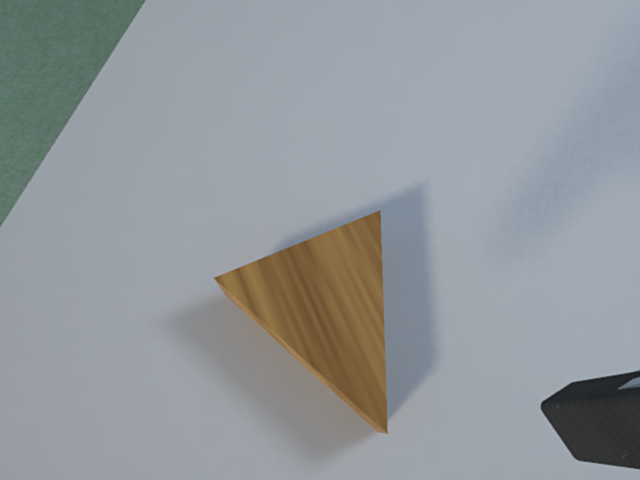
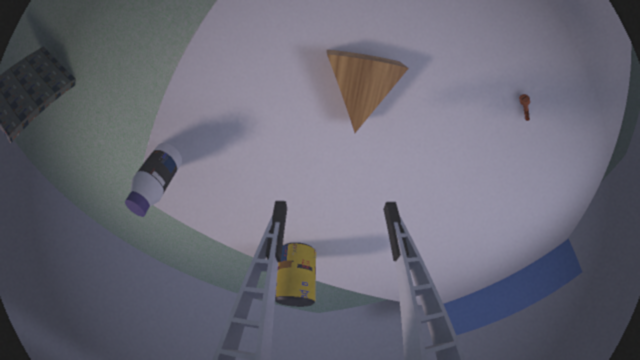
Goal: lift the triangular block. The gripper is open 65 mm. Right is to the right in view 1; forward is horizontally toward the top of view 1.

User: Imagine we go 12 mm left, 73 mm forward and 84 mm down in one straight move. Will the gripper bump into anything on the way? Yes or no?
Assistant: Yes
